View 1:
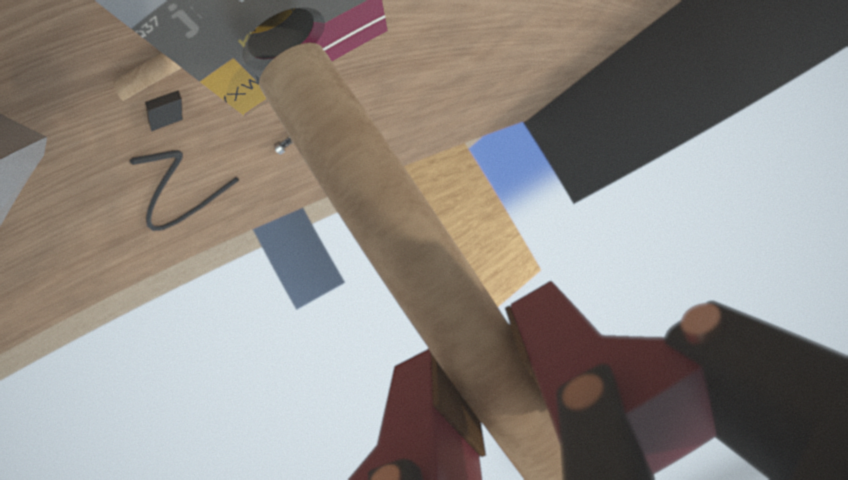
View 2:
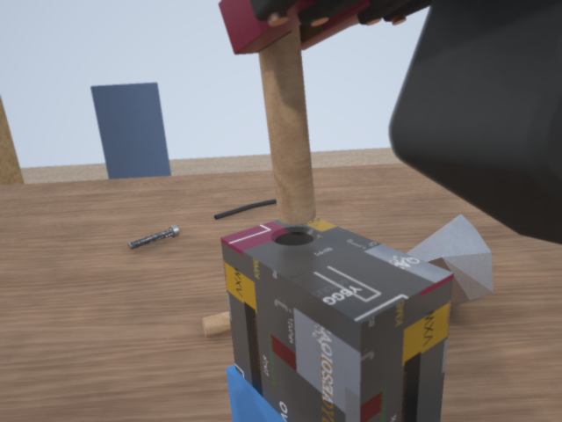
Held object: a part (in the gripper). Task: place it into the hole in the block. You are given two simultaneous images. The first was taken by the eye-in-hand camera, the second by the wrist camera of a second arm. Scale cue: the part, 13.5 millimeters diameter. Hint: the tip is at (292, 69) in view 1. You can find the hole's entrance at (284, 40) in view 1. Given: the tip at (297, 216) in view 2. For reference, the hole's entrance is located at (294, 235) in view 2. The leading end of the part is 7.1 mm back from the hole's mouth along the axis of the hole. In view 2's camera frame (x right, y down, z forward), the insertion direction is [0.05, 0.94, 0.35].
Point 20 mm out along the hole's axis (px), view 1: (330, 120)
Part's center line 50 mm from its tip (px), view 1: (446, 303)
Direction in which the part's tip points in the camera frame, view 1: [-0.56, -0.83, 0.02]
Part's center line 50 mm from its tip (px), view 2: (281, 71)
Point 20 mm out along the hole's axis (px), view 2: (291, 182)
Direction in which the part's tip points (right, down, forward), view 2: [0.11, 0.93, 0.36]
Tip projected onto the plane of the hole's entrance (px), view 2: (298, 235)
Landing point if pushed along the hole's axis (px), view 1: (277, 42)
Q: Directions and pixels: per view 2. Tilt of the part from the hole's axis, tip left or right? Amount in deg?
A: Right, 3°
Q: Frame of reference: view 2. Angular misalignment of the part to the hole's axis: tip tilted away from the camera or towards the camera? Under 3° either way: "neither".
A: neither
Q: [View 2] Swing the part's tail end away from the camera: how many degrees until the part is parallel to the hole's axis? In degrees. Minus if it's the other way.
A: 1
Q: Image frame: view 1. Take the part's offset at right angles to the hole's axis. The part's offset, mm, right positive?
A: -1.4 mm
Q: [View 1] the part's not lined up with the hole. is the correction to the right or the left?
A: to the right
